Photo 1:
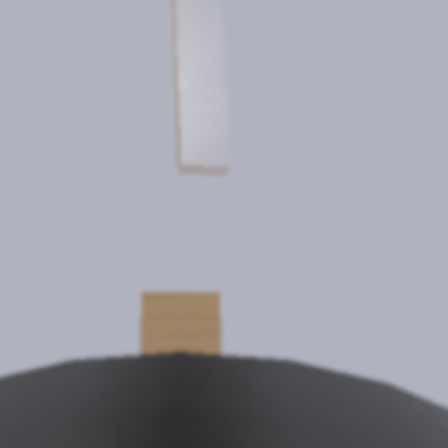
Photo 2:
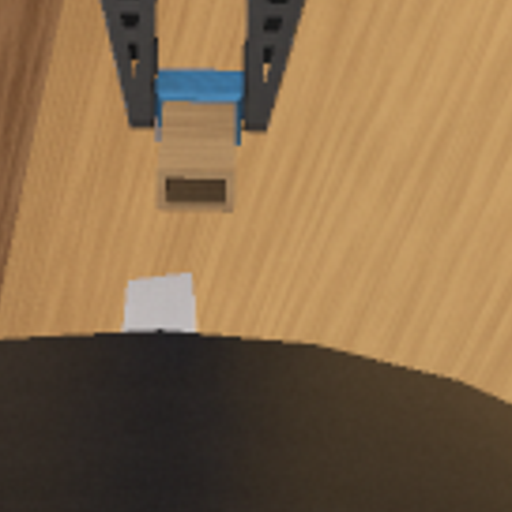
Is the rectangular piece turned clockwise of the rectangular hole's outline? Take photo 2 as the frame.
No.
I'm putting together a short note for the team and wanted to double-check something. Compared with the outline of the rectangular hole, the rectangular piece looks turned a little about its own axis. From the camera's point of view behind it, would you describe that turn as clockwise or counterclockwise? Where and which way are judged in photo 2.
Counterclockwise
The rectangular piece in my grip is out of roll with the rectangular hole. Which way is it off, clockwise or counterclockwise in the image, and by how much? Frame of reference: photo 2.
Counterclockwise, by 9°.
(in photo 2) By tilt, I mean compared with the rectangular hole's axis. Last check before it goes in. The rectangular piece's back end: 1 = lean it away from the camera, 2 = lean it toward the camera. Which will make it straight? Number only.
1
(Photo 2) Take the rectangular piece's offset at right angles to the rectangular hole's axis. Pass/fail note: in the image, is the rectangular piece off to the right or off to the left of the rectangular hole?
Off to the left
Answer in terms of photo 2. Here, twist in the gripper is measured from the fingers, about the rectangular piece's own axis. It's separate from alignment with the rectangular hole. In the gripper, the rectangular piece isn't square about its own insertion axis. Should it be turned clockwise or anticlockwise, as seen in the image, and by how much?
clockwise, 9°
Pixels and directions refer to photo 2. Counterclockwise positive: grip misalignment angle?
+9°
